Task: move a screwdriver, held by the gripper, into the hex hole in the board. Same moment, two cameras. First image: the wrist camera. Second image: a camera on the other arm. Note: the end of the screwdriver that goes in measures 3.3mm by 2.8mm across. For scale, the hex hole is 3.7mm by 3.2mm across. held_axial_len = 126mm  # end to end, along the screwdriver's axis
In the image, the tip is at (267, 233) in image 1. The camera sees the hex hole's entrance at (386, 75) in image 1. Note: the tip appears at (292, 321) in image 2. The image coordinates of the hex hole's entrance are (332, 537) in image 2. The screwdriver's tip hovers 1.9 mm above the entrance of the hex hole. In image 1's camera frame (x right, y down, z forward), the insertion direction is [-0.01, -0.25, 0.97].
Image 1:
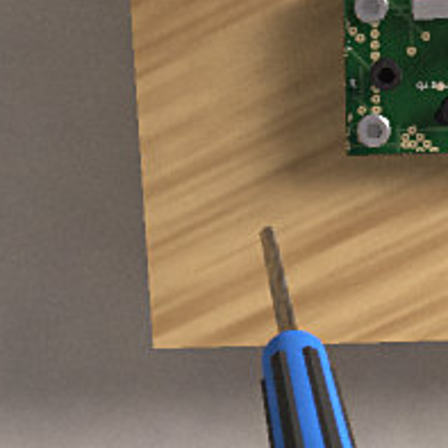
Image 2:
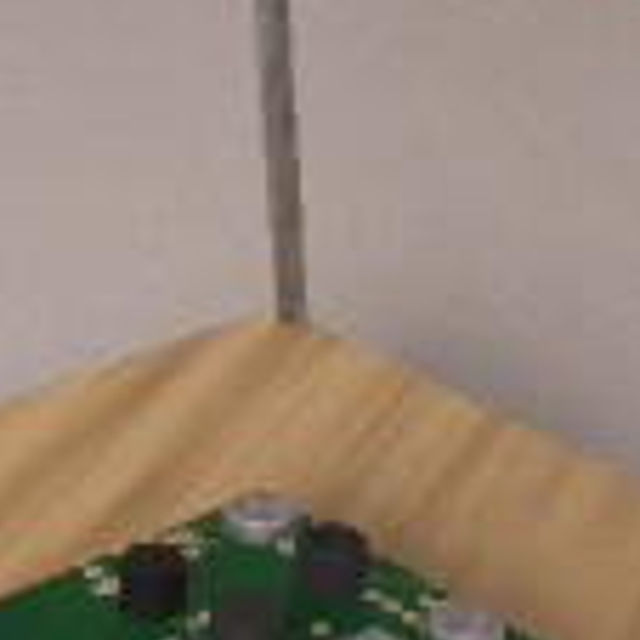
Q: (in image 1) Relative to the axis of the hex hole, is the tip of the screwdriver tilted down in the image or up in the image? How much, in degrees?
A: 3.6° up

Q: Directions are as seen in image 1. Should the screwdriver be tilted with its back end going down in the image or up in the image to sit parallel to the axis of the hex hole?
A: Up

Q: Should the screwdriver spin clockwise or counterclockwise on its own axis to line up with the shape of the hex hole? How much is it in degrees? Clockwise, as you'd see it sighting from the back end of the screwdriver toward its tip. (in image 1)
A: Unclear from this view: probably between 17.0° clockwise and 16.0° counterclockwise. A closer look or another angle would help.

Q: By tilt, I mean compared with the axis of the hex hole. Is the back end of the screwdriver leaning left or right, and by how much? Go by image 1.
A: Right, 5.9°

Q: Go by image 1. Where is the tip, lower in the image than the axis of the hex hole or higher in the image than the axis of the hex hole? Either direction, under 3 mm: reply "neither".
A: Lower

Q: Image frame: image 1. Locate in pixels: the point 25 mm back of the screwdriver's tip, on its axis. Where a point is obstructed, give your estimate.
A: (275, 272)

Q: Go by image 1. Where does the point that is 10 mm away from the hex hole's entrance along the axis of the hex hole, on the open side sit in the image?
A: (388, 82)

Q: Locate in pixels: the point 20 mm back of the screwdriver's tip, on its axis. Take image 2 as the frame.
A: (280, 135)

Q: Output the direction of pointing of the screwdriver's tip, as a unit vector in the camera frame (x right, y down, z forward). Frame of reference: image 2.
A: [0.04, 0.93, 0.37]

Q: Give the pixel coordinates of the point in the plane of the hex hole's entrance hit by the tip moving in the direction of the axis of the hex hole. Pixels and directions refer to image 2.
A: (291, 338)

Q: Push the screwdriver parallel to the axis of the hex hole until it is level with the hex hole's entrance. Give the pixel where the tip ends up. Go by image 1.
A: (267, 230)
